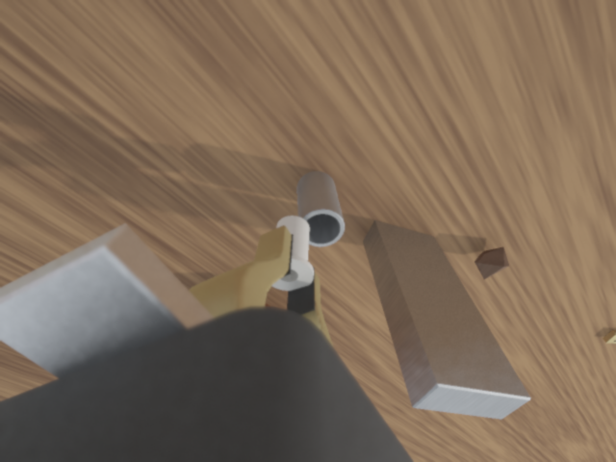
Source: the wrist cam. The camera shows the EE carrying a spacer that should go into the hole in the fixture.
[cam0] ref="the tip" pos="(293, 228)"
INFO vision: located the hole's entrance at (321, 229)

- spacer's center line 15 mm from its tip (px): (290, 253)
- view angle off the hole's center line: 36.5°
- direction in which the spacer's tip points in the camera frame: [0.04, -0.68, 0.73]
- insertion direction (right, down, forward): [-0.05, -0.59, 0.80]
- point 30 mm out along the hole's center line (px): (328, 276)
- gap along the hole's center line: 1 mm
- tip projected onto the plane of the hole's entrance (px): (293, 226)
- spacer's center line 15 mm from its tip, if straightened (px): (293, 250)
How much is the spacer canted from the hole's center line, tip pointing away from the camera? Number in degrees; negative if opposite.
-6.5
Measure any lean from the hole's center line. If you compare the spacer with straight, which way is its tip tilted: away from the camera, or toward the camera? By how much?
Toward the camera, 6.5 degrees
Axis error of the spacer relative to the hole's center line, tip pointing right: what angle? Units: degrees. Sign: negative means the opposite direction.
+5.3
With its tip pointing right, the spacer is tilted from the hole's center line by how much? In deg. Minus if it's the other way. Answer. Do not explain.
+5.3
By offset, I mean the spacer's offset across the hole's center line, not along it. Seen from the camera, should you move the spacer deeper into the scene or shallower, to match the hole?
Deeper
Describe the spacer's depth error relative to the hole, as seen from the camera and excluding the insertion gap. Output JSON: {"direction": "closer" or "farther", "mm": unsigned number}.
{"direction": "closer", "mm": 3}
